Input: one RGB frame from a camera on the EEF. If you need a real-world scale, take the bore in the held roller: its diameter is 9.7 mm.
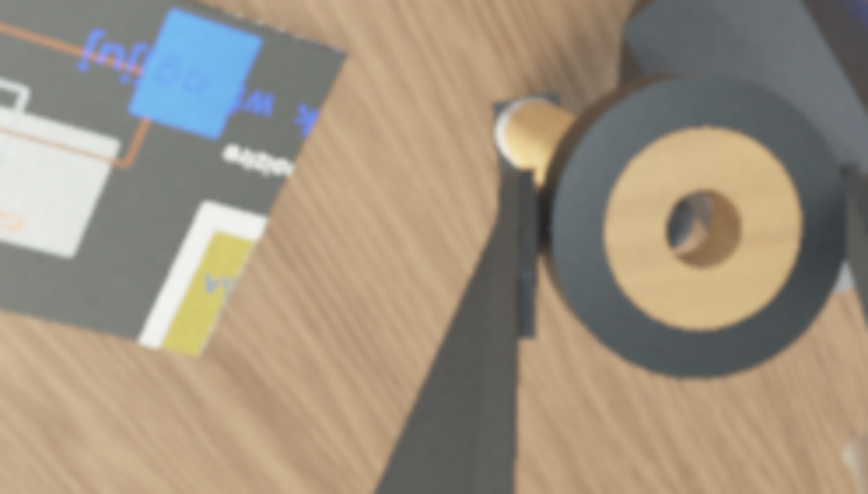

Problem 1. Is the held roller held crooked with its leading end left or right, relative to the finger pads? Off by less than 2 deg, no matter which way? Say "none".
left
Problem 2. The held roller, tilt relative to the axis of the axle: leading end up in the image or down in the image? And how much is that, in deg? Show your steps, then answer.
Leading end at (675, 216)
10 mm back along its center line: (696, 226)
If it were straight, that would be at (695, 229)
The difference has a component of 3.3 px up in the image
At about 8.09 px/mm, that's 3.3 / 8.09 = 0.4 mm
Its tail end leans asin(0.4 / 10) = 2° that way, so its leading end points down in the image
Final answer: down, 2 deg
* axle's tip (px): (667, 223)
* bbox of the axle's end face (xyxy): [649, 205, 685, 240]
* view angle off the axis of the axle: 16 deg
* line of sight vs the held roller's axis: 16 deg
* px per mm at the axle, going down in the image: 7.6
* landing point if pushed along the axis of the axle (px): (672, 214)
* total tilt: 3 deg
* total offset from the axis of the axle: 1.3 mm
